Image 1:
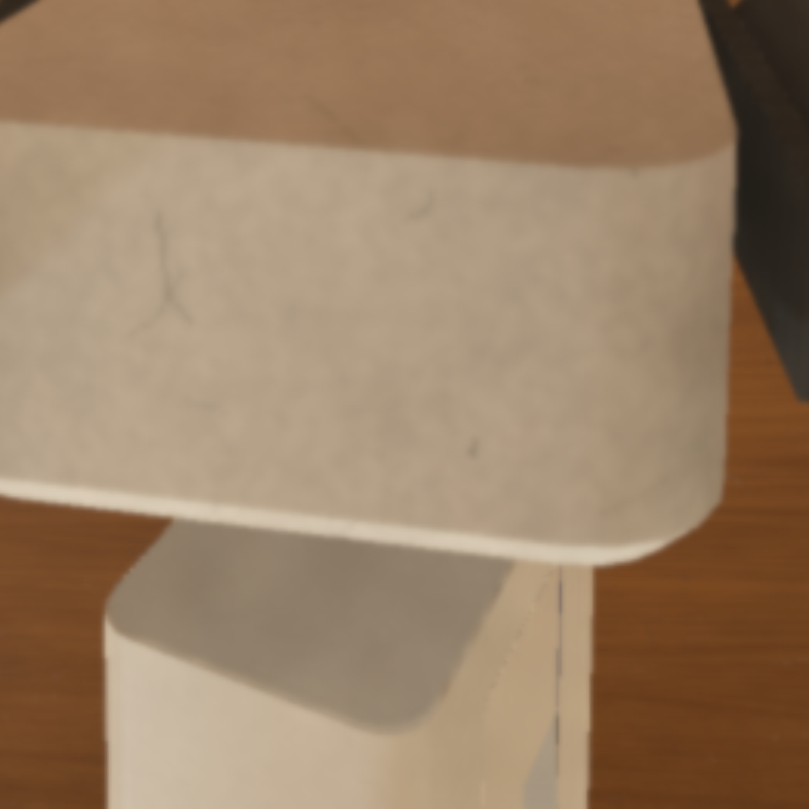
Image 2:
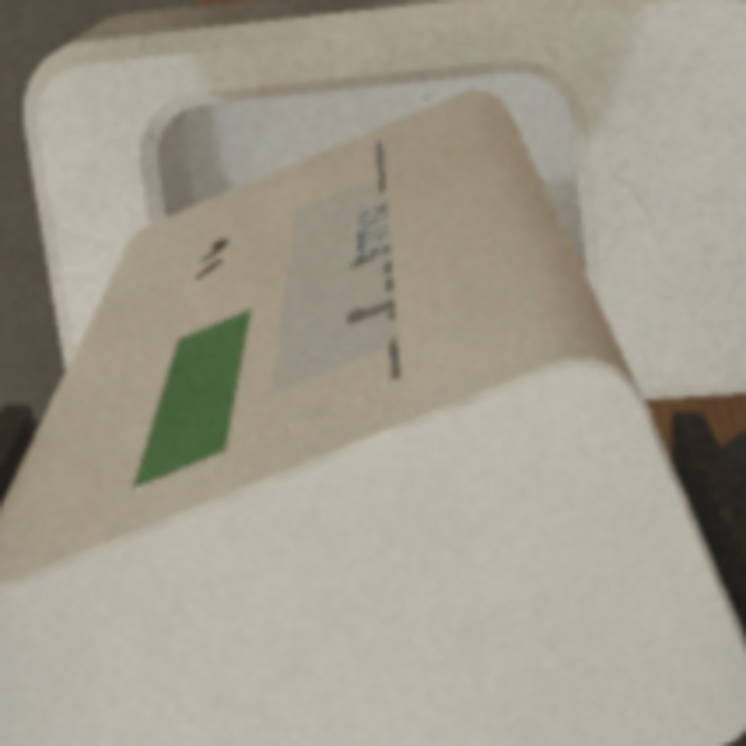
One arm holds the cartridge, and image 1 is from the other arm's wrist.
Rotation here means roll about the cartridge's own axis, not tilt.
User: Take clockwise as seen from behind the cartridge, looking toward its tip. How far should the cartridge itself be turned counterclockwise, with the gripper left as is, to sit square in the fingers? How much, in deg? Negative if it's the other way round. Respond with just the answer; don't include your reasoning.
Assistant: -24
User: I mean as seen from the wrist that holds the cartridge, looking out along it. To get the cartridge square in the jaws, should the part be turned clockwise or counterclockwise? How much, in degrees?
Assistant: Clockwise, 24 degrees
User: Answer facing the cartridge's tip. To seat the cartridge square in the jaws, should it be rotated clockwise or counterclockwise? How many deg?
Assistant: Counterclockwise, 24 degrees
